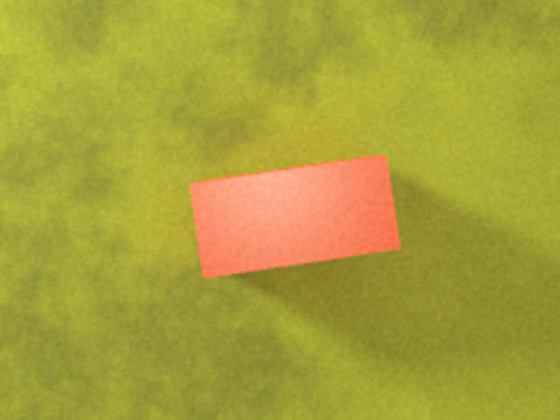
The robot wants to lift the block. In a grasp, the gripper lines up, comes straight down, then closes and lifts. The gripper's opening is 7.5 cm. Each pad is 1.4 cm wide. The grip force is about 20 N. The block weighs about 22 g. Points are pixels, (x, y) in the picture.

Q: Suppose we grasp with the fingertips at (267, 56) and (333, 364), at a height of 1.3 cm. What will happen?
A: It's held firmly, and lifts cleanly.
